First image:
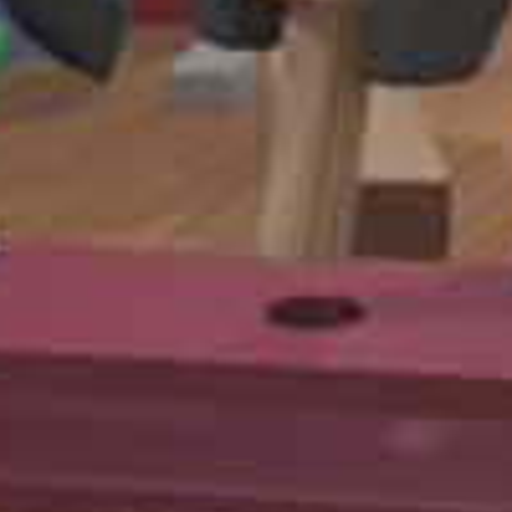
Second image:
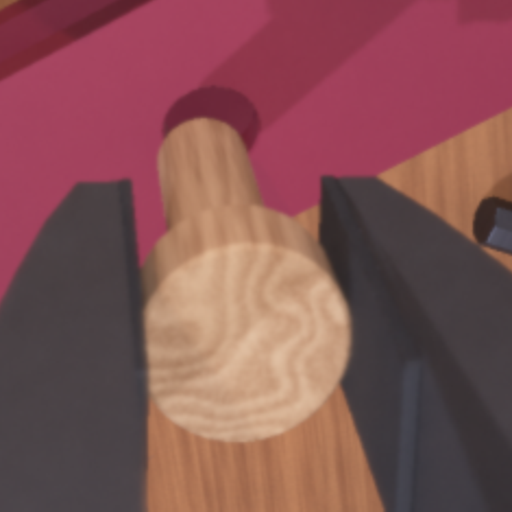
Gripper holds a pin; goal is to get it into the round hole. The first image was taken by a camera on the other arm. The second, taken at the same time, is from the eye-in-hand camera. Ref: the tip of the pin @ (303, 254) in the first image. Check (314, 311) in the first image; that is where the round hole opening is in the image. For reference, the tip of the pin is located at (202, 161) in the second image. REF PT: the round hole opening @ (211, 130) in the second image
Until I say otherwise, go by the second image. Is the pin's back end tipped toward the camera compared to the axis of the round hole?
Yes
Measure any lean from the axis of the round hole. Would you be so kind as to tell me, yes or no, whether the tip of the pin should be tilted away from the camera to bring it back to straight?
No
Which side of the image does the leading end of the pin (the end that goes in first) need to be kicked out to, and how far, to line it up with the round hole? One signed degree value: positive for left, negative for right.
-3°
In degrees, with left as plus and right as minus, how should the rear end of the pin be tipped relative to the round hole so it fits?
+3°
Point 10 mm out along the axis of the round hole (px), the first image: (313, 242)
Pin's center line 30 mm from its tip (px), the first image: (332, 32)
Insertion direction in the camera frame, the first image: [0.01, 0.90, 0.43]
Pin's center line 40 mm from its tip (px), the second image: (240, 324)
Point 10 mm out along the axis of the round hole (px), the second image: (216, 170)
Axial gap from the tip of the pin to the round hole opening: 7.8 mm
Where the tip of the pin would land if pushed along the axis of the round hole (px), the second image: (199, 129)
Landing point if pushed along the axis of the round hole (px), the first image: (303, 308)
